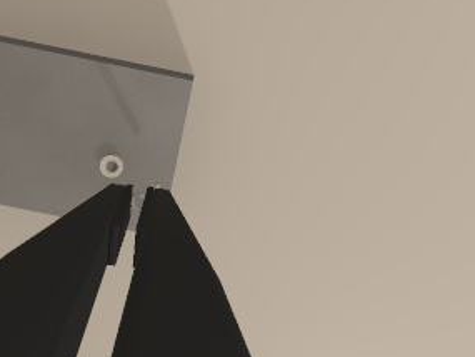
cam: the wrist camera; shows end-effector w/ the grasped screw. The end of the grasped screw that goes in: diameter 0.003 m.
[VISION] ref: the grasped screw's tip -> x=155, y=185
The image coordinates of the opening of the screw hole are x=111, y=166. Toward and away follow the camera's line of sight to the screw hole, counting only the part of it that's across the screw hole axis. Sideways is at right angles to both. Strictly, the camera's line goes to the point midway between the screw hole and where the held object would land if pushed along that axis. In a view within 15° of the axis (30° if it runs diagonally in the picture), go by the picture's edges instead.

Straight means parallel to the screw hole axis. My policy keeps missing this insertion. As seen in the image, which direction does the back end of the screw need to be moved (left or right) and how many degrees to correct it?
Right, 12 degrees
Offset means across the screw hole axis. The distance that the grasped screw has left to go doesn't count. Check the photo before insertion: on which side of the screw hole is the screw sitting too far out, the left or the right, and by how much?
The right, 14.9 mm
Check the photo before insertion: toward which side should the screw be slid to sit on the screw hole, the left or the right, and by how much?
The left, 14.9 mm
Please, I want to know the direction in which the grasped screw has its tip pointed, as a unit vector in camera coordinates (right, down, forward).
[0.25, -0.19, 0.95]
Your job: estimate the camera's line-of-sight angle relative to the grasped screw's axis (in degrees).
24°
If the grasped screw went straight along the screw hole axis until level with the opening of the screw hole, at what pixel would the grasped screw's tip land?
x=157, y=179
